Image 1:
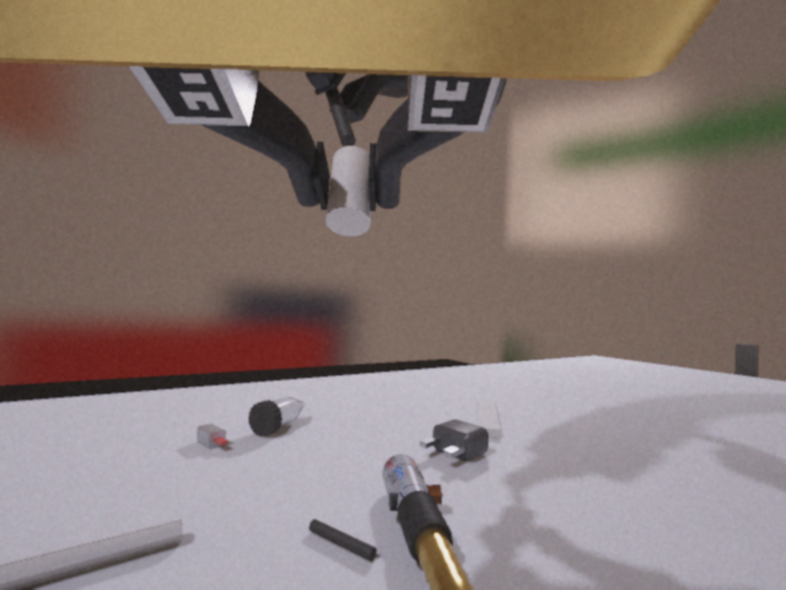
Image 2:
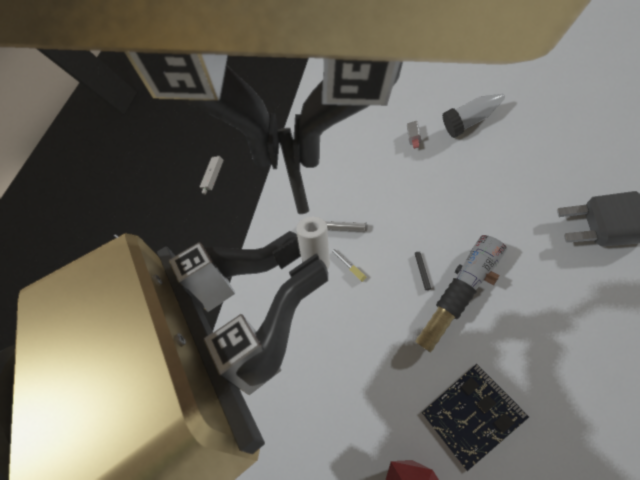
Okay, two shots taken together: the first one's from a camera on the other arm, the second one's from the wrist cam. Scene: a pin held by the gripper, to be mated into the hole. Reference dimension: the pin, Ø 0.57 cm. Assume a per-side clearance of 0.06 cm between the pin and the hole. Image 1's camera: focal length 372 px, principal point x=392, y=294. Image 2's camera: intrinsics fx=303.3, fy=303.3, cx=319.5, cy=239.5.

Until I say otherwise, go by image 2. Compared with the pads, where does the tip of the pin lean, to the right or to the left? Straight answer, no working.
right
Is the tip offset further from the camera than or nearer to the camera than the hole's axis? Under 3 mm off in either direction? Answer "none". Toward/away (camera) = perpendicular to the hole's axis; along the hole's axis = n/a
none
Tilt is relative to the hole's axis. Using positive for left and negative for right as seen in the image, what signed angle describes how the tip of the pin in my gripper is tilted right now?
-5°
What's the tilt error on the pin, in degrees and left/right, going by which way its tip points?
5° right
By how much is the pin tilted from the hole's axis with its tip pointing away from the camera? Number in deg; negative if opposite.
-16
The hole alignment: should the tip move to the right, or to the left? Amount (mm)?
2.7 mm right
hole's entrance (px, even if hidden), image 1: x=353, y=162
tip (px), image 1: x=348, y=141
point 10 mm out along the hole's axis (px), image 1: x=355, y=143
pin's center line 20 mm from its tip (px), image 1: x=337, y=109
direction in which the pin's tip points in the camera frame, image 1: [0.27, 0.83, -0.49]
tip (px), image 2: x=303, y=211
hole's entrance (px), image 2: x=311, y=226
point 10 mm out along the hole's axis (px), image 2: x=309, y=209
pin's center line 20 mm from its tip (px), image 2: x=293, y=168
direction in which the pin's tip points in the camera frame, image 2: [0.19, 0.85, 0.50]
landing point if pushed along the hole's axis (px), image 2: x=305, y=225
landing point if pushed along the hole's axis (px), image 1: x=346, y=157
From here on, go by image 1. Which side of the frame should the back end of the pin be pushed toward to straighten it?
Right
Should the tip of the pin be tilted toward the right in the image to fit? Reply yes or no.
no
